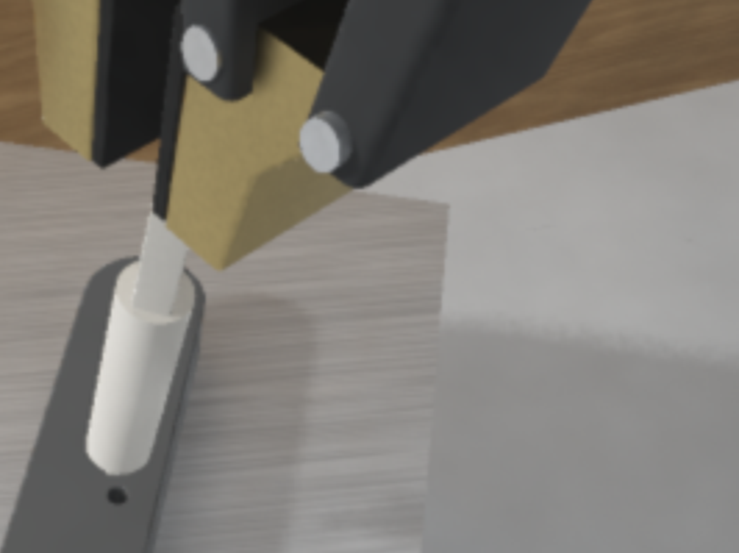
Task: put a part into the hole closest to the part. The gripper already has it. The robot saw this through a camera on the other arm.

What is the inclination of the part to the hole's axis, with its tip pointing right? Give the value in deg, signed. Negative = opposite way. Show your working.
Tip at (113, 467)
50 mm back along its center line: (161, 266)
If it were straight, that would be at (121, 228)
The difference has a component of 41.2 px right
At about 7.45 px/mm, that's 41.2 / 7.45 = 5.5 mm
Its top leans asin(5.5 / 50) = 6° that way, so its tip points left
Answer: -6

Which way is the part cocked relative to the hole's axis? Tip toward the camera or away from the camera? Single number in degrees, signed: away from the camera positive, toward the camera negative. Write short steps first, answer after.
Tip at (113, 467)
50 mm back along its center line: (161, 266)
If it were straight, that would be at (121, 228)
The difference has a component of 32.7 px toward the camera
At about 5.03 px/mm, that's 32.7 / 5.03 = 6.5 mm
Its top leans asin(6.5 / 50) = 7° that way, so its tip points away from the camera
Answer: +7
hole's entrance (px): (117, 495)
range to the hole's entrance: 20.0 cm
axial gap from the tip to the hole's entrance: 8.6 mm
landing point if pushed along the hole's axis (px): (112, 498)
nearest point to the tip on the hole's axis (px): (118, 464)
